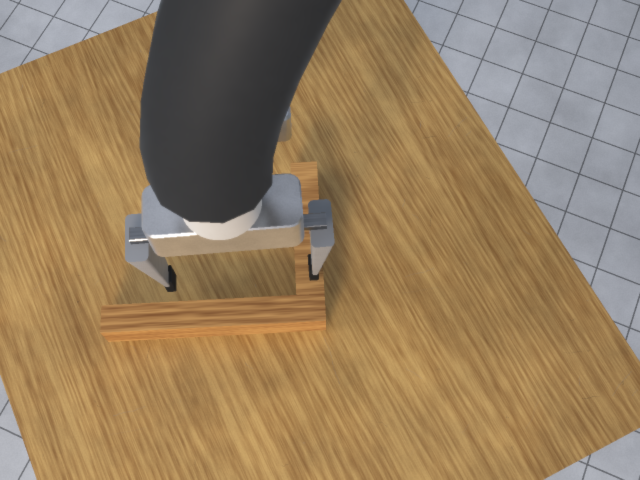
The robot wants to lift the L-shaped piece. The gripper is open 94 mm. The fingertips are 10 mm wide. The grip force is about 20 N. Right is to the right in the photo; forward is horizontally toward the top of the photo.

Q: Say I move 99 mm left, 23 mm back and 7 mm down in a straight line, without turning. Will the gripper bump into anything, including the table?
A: Yes.
